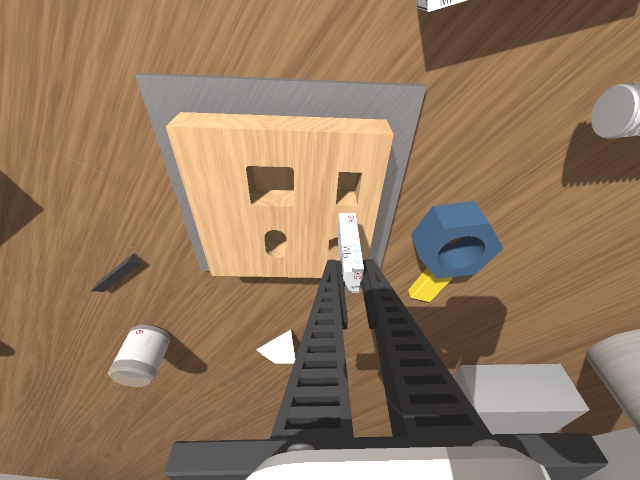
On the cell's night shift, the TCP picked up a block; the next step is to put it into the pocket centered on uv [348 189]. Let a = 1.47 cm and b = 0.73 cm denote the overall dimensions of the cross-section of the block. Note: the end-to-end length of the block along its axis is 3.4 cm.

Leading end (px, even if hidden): (346, 223)
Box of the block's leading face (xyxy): [339, 213, 353, 234]
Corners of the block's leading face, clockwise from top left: (340, 213), (353, 213), (351, 234), (339, 234)
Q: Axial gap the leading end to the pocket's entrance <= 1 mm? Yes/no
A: No
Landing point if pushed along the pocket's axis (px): (344, 212)
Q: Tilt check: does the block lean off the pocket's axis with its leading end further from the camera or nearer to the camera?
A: Nearer
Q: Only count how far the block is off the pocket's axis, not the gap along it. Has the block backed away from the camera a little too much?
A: Yes
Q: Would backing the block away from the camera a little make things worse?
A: Yes
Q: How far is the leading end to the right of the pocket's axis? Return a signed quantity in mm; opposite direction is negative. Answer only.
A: -3.1
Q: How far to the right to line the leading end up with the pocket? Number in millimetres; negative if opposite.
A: 3.1
